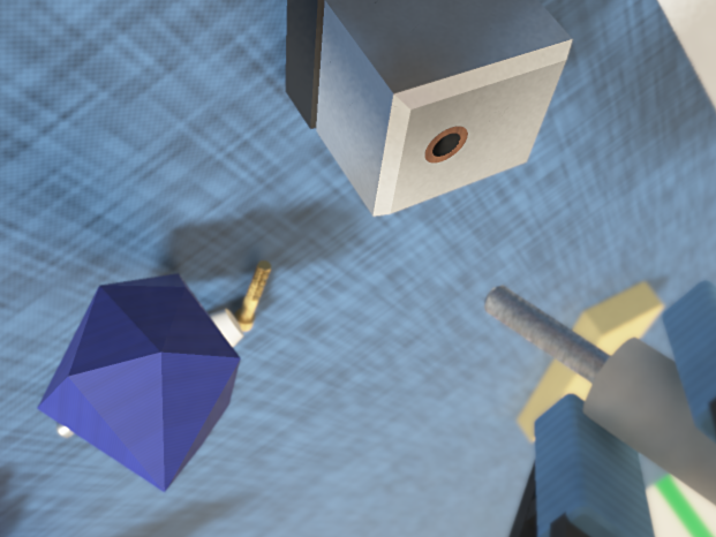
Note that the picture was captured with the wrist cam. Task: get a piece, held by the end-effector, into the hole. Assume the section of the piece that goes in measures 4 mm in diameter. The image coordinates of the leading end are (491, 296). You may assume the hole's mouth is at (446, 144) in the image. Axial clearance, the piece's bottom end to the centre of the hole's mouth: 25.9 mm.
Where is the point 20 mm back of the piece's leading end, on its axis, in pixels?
(625, 385)

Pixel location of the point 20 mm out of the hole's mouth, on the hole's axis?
(523, 248)

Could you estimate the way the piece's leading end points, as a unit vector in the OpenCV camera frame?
[-0.75, -0.50, 0.43]

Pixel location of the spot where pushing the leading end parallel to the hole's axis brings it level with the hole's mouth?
(387, 148)

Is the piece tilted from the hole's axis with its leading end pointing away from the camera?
Yes

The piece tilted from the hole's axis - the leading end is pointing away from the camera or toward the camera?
Away

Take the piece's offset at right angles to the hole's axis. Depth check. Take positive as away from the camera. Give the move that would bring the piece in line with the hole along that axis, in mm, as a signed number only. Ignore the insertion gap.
+8.4

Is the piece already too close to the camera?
Yes
